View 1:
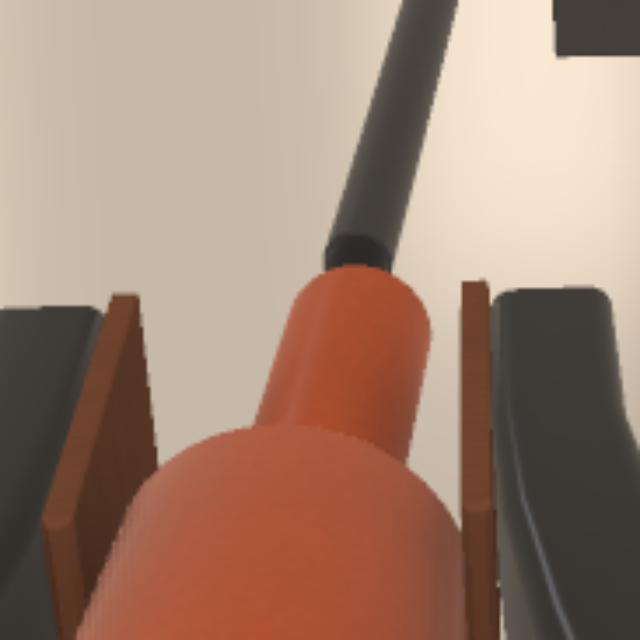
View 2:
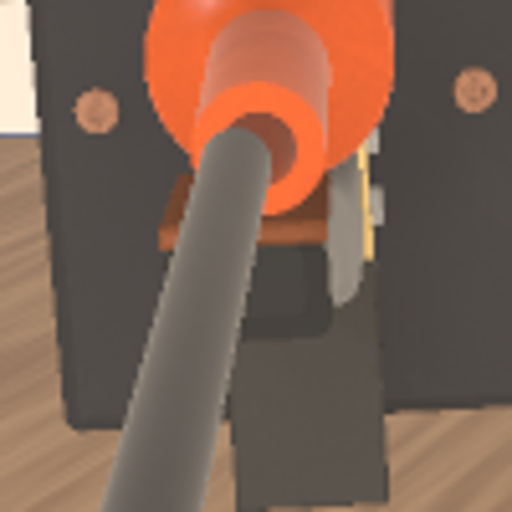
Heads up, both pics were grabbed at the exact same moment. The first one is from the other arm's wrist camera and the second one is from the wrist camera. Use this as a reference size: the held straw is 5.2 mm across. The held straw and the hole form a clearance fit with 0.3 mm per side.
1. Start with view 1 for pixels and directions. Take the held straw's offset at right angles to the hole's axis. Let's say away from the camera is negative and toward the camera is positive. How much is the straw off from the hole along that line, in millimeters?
+0.9 mm
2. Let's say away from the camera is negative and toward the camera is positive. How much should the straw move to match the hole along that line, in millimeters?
-0.9 mm
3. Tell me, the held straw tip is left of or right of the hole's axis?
Left
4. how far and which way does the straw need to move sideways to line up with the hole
1.4 mm right
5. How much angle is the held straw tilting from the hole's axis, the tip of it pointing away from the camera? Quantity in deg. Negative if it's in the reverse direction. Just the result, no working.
+1
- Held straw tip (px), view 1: (357, 263)
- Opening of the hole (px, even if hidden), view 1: (359, 331)
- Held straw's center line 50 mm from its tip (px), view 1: (421, 32)
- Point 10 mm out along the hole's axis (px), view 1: (374, 274)
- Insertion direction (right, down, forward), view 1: [-0.03, 0.47, -0.88]
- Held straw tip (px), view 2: (236, 163)
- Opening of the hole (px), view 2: (258, 149)
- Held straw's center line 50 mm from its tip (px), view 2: (189, 354)
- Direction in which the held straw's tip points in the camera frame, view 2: [-0.02, -0.36, 0.93]
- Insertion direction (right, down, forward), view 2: [-0.05, -0.35, 0.93]
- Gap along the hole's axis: 9.1 mm
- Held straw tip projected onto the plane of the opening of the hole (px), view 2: (240, 136)
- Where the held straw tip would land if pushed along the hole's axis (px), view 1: (343, 315)
